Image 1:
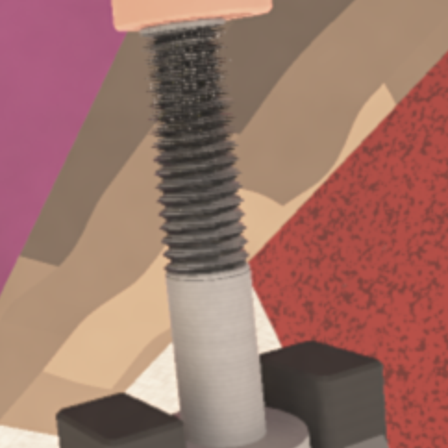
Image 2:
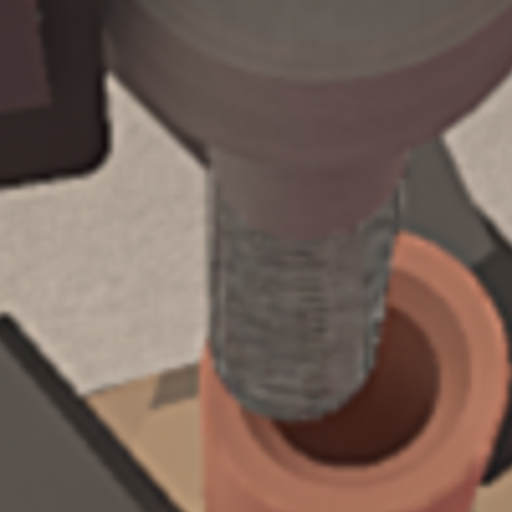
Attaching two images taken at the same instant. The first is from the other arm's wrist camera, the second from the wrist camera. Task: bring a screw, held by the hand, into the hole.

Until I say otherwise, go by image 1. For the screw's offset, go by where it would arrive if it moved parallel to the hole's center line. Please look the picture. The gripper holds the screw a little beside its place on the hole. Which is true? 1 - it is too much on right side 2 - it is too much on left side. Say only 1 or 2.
2
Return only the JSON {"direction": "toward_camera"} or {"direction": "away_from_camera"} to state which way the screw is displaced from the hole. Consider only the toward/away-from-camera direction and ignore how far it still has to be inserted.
{"direction": "toward_camera"}
